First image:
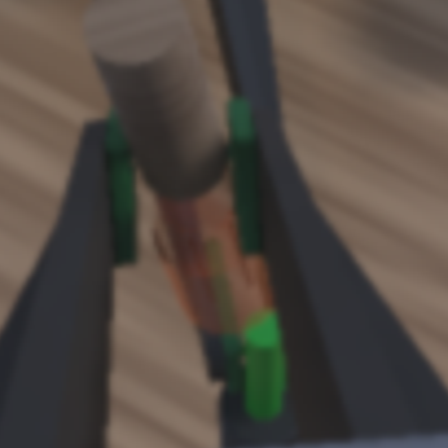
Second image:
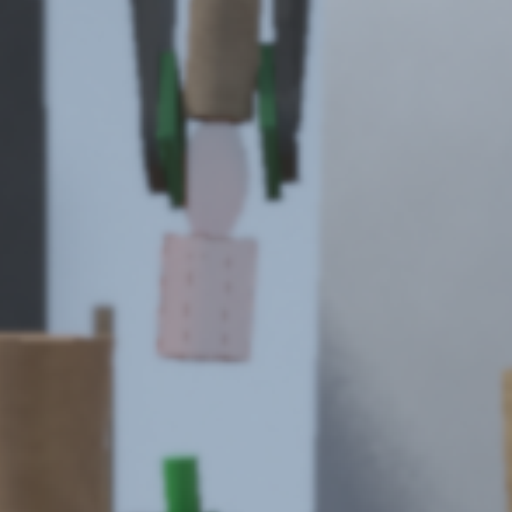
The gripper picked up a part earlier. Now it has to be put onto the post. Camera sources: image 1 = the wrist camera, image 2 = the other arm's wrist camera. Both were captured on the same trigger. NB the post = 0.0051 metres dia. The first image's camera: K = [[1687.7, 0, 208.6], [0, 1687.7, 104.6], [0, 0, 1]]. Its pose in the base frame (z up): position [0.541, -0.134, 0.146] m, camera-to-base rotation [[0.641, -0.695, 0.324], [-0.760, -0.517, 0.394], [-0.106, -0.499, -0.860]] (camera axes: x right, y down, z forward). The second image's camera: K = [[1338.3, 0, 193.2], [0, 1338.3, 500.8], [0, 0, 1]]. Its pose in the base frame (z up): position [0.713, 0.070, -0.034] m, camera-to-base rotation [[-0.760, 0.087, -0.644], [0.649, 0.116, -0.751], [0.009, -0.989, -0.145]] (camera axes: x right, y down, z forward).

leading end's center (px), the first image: [229, 286]
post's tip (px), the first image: [264, 328]
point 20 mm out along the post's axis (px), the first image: [265, 258]
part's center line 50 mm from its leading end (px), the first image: [150, 65]
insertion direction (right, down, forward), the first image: [0.02, 0.52, 0.85]
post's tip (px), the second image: [179, 456]
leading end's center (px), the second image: [203, 358]
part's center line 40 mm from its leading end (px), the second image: [222, 51]
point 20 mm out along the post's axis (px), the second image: [167, 310]
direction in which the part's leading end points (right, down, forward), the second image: [-0.06, 0.98, 0.18]
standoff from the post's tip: 13.1 mm
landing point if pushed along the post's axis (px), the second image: [210, 454]
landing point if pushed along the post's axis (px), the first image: [231, 331]

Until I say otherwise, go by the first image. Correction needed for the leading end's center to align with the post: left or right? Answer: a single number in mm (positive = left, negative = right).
-4.3

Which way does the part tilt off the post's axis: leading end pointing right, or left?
right

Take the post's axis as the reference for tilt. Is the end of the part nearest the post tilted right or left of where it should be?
right
